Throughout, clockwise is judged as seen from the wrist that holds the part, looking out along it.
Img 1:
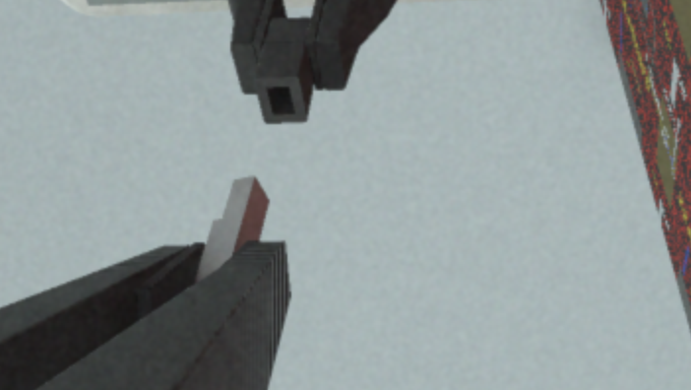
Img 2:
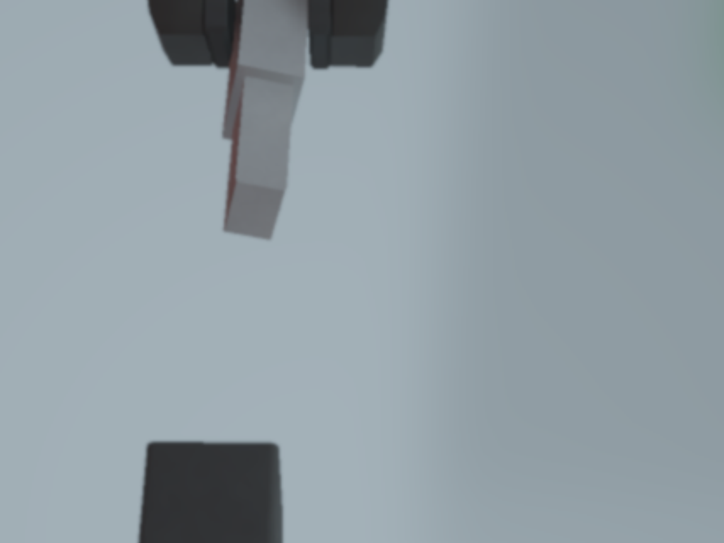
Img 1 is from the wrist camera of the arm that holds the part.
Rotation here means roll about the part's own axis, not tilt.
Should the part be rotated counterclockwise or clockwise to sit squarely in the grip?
clockwise
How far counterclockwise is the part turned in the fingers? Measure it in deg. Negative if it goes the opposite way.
13
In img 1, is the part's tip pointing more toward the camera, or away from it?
away
